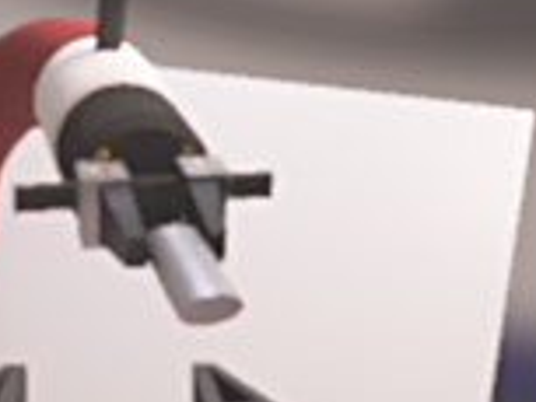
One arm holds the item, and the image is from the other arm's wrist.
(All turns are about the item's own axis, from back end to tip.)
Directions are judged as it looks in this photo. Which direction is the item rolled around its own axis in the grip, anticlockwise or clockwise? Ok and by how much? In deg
5° anticlockwise
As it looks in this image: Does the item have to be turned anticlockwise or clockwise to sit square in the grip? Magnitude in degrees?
5° clockwise
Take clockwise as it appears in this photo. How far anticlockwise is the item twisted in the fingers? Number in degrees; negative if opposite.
5
